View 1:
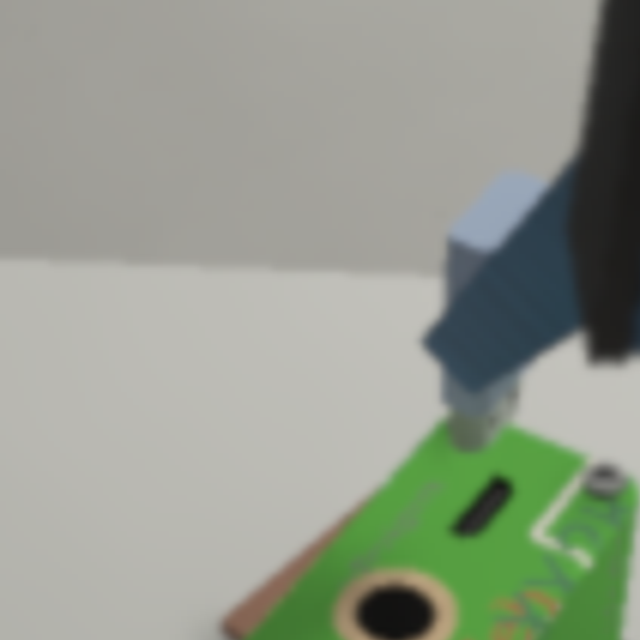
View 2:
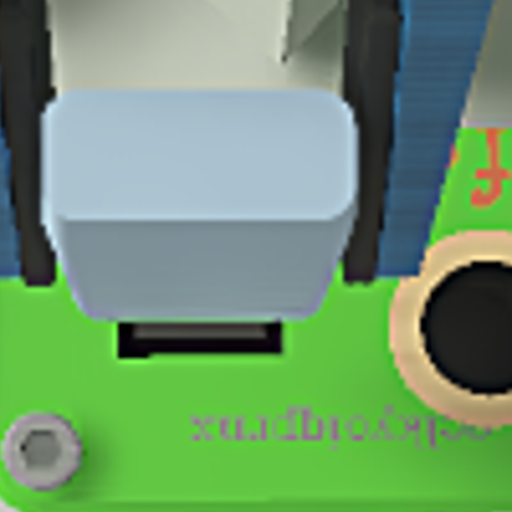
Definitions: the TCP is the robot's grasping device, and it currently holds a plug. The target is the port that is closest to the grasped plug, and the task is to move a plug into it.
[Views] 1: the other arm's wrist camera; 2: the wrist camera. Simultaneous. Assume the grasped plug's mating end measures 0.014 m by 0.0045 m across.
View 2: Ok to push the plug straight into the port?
Yes. It's lined up and straight, so slide it straight in.
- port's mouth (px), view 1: (484, 508)
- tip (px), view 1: (488, 425)
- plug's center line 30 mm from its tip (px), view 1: (497, 259)
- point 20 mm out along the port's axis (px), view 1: (490, 408)
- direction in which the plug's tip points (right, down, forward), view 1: [0.03, 0.67, 0.74]
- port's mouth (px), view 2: (200, 329)
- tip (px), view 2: (199, 293)
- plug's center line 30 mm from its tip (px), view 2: (199, 193)
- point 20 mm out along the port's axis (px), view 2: (200, 282)
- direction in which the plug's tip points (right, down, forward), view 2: [-0.03, 0.09, 1.00]
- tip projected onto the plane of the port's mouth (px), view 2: (199, 330)
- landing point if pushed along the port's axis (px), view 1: (484, 507)

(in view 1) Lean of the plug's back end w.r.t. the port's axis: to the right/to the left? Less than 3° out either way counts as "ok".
ok
